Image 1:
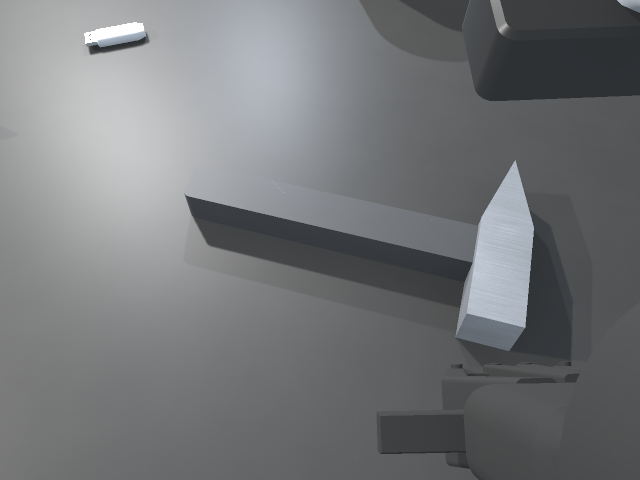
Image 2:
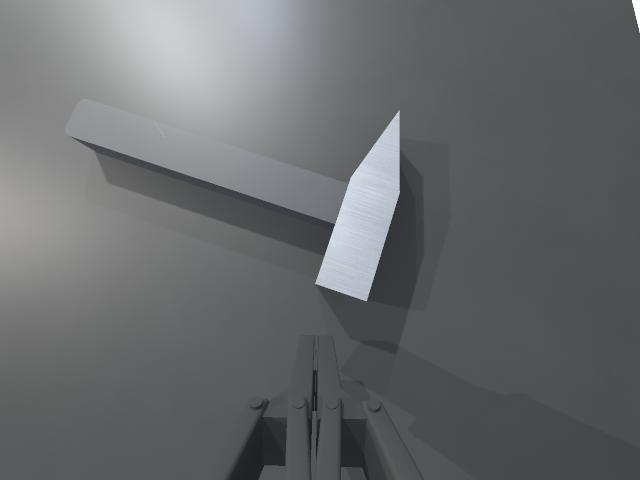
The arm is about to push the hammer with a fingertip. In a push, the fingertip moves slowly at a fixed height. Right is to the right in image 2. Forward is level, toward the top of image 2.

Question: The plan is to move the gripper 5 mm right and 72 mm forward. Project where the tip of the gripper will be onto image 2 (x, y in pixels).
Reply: [325, 220]

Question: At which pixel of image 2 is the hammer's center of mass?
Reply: [347, 215]

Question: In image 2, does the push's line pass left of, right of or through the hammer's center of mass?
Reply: Left of it

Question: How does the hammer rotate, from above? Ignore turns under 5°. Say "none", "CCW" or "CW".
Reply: CW

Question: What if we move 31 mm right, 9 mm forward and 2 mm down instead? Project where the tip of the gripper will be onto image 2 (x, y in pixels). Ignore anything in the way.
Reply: [373, 334]

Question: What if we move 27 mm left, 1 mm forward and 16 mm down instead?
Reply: [269, 345]

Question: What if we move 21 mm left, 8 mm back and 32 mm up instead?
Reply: [263, 393]

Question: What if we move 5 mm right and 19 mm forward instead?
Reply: [325, 316]
